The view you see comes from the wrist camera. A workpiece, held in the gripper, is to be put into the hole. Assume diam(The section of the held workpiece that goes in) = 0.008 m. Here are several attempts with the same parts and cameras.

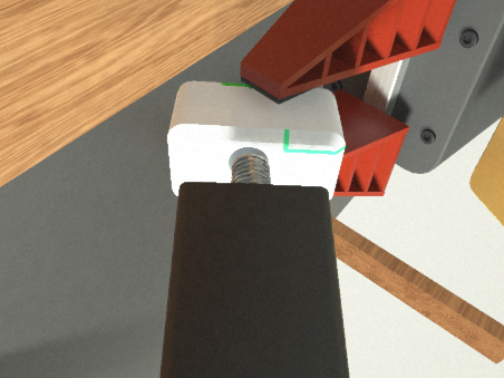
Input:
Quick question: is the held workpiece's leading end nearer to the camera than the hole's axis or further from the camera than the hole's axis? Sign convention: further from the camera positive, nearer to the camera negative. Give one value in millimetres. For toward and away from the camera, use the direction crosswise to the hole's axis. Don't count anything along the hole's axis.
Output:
-7
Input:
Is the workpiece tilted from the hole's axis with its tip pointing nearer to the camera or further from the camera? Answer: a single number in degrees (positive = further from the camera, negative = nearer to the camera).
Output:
1
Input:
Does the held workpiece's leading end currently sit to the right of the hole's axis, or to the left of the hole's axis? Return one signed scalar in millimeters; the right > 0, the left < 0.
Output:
0
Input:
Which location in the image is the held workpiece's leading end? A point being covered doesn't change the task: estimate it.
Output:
[250, 167]
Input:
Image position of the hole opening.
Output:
[248, 164]
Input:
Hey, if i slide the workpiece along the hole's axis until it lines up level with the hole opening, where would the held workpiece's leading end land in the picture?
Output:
[251, 139]
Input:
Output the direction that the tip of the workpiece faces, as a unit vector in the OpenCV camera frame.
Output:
[-0.01, -0.70, 0.71]

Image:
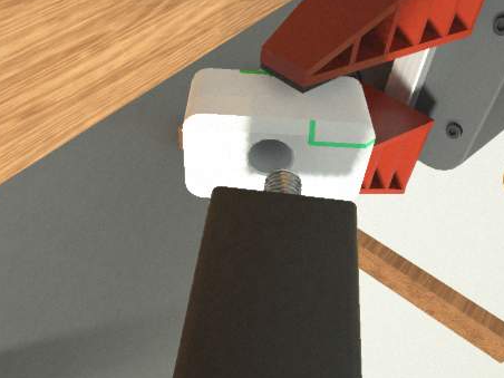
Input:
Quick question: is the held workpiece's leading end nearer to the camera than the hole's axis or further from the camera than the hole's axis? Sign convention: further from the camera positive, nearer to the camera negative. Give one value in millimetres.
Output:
3
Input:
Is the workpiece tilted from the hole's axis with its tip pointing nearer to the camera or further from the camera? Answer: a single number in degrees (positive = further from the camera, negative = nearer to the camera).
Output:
5
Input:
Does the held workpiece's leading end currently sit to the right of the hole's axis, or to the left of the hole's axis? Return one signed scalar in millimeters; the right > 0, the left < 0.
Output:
3
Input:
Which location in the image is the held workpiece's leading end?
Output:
[283, 182]
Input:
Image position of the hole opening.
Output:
[270, 158]
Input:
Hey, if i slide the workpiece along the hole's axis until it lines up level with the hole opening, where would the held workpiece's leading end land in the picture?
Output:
[282, 169]
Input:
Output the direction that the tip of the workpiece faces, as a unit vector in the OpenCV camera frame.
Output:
[0.10, -0.65, 0.76]

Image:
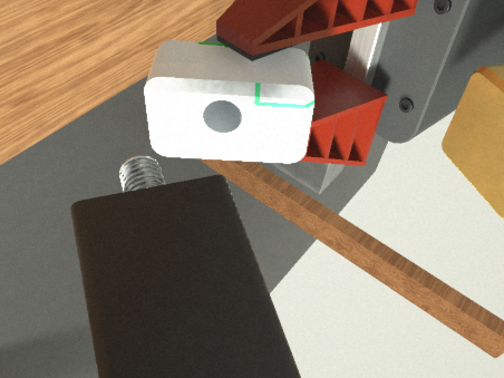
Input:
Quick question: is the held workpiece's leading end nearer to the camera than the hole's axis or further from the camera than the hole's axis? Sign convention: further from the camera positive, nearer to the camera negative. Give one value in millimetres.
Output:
-1
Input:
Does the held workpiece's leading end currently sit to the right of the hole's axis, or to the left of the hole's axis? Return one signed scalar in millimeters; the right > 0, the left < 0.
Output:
-15
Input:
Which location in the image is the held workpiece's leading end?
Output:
[139, 170]
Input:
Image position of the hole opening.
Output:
[222, 118]
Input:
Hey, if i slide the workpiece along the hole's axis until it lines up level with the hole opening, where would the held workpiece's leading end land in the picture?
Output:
[158, 101]
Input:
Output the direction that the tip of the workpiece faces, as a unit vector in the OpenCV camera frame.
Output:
[-0.33, -0.69, 0.64]

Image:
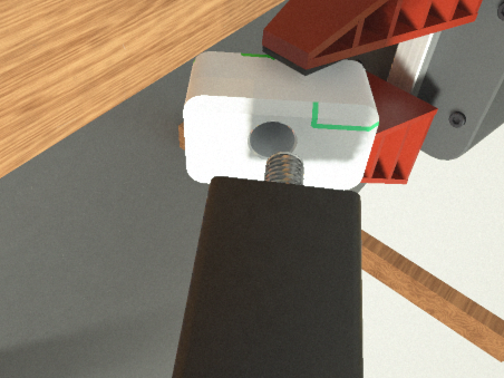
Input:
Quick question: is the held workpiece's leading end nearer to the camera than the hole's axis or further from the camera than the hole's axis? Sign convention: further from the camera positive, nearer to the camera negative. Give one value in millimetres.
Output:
2
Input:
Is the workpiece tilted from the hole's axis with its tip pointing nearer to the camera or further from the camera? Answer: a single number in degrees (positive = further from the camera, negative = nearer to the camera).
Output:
0
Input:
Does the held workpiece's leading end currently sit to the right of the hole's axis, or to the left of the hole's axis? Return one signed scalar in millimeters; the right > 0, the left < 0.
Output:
2
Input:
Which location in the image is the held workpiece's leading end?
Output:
[285, 165]
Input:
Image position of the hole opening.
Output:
[272, 141]
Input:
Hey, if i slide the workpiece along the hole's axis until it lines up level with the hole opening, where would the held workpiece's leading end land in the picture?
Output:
[284, 148]
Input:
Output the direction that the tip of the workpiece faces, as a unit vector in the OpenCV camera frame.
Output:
[0.10, -0.71, 0.70]

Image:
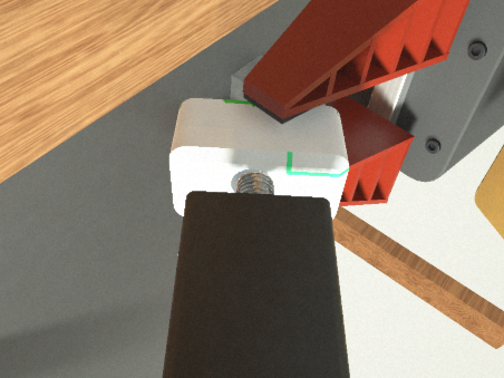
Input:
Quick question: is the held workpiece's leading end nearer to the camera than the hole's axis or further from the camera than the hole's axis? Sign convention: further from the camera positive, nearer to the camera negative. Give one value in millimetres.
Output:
-5
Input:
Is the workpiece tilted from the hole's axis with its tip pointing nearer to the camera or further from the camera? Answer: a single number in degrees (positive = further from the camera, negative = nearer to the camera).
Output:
8
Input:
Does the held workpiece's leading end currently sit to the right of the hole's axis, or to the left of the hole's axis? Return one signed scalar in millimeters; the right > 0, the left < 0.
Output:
1
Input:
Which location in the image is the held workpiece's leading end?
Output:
[255, 184]
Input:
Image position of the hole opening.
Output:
[251, 185]
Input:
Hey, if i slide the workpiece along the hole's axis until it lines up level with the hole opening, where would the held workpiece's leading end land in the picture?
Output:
[255, 168]
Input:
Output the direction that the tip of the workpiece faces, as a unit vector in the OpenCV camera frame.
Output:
[0.00, -0.64, 0.77]
